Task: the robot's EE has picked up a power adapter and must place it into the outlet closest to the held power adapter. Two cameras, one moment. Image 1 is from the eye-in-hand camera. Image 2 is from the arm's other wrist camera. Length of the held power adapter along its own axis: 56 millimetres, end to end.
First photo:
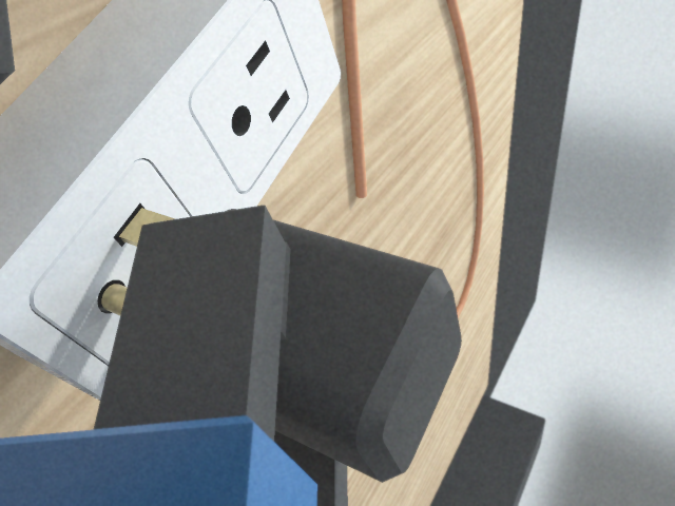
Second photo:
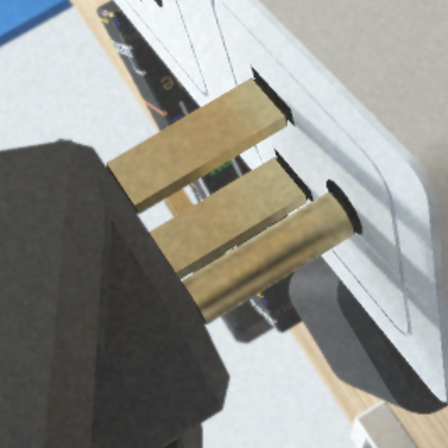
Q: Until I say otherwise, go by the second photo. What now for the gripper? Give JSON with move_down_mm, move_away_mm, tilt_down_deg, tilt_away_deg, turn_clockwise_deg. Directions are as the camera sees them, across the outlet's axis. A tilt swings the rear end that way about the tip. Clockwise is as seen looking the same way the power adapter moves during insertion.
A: {"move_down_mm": -0.3, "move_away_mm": -0.2, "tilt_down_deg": 0, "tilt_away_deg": 0, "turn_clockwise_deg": -1}
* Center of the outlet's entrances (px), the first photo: (132, 268)
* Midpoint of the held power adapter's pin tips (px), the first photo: (132, 268)
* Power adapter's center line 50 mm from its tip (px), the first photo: (389, 368)
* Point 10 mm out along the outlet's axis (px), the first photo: (175, 285)
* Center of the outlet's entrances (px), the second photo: (310, 169)
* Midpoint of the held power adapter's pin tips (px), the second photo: (310, 172)
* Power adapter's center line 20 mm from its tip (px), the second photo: (134, 278)
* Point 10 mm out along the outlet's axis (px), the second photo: (223, 221)
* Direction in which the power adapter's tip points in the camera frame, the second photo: [0.85, -0.51, 0.10]
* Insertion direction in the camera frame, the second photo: [0.86, -0.51, 0.10]
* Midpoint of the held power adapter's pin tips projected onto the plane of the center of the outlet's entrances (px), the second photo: (312, 171)
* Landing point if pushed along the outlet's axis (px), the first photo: (131, 268)
